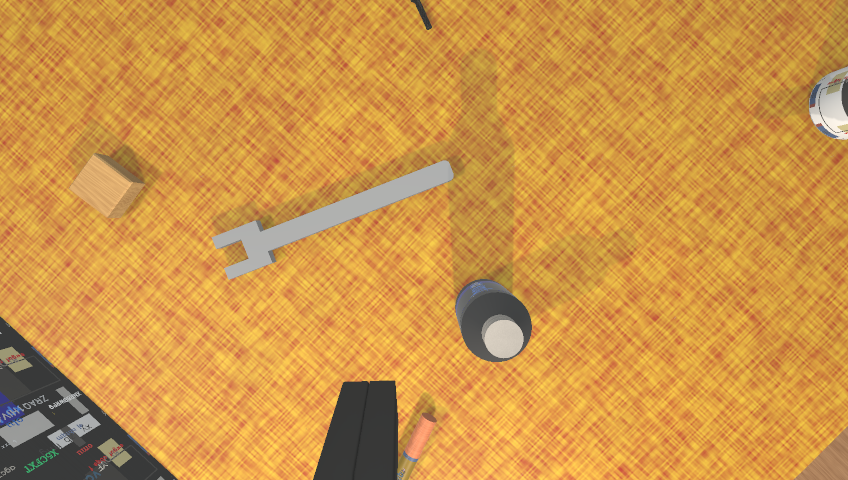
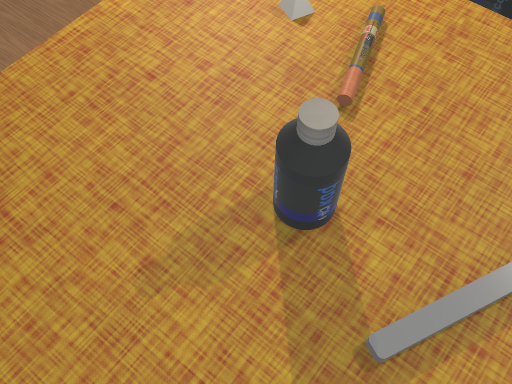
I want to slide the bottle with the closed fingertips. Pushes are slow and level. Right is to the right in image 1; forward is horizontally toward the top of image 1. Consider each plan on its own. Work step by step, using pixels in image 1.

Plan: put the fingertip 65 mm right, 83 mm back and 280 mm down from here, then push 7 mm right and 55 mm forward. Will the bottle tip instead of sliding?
Center of mass: (490, 318)
Path: (476, 372) to (484, 316)
The push is 13 mm up, and the edge of the base is 28 mm past the center of mass.
Tipping takes table friction over about 2.2, and most tables have less.
Answer: No

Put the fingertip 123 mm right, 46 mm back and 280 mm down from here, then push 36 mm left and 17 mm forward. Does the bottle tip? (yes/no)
Center of mass: (490, 318)
Path: (536, 334) to (499, 316)
The push is 14 mm up, and the edge of the base is 28 mm past the center of mass.
Tipping takes table friction over about 2.0, and most tables have less.
Answer: no
